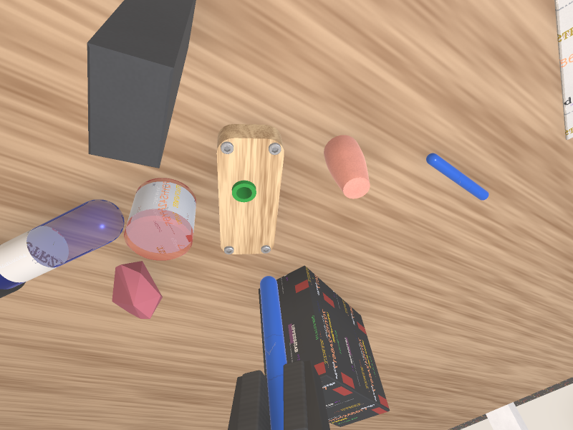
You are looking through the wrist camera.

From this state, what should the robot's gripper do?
Shift the held part 9 mm left and 7 mm to the far side. Then slide it straight in.
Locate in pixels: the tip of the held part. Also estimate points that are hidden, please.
(267, 277)
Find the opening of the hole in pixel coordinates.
(244, 193)
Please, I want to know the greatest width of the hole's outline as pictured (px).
16
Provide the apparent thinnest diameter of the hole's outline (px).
12
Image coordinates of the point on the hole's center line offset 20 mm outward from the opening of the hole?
(245, 216)
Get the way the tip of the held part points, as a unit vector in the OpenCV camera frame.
[-0.12, -0.69, 0.72]
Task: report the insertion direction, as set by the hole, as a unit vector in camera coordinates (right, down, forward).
[-0.12, -0.69, 0.72]
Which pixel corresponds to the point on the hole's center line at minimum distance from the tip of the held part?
(249, 288)
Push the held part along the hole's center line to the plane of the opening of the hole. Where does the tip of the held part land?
(258, 182)
